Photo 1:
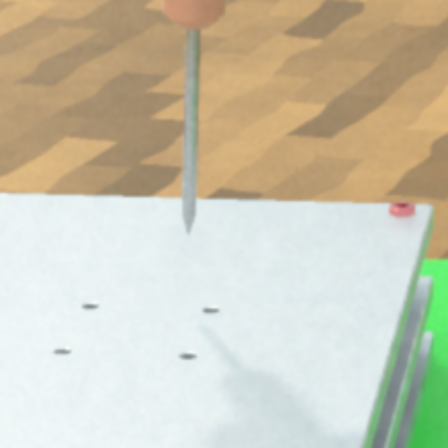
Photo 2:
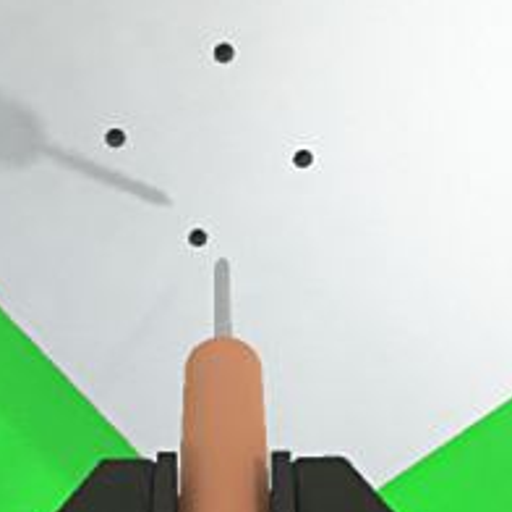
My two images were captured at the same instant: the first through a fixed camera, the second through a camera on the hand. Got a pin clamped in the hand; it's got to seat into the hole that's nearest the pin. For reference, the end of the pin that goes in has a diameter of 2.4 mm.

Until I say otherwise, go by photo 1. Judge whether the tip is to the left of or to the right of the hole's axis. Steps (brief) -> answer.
Tip at (188, 234), hole at (210, 310)
Gap along the axis ≈ 13.7 mm
Pushed straight in, it lands at (191, 310)
Its miss has a component of 19.7 px left
Scale that way ≈ 5.79 px/mm
Offset = 19.7 / 5.79 = 3.4 mm
So: left

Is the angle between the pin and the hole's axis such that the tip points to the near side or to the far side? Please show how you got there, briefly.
Tip at (188, 234)
30 mm back along its center line: (192, 67)
If it were straight, that would be at (181, 62)
The difference has a component of 4.5 px to the near side
At about 1.6 px/mm, that's 4.5 / 1.6 = 2.8 mm
Its rear end leans asin(2.8 / 30) = 5° that way, so its tip points to the far side
So: far side
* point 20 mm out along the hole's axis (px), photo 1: (207, 199)
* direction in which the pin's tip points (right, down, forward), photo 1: [-0.04, 0.88, 0.48]
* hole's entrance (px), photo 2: (198, 238)
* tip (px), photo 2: (222, 257)
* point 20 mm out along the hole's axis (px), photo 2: (210, 288)
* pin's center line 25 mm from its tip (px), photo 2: (223, 325)
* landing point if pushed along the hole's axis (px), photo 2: (213, 224)

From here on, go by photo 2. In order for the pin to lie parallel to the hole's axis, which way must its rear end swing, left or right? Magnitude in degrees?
right, 6°

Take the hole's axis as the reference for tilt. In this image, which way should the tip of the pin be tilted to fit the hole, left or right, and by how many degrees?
Left, 6 degrees
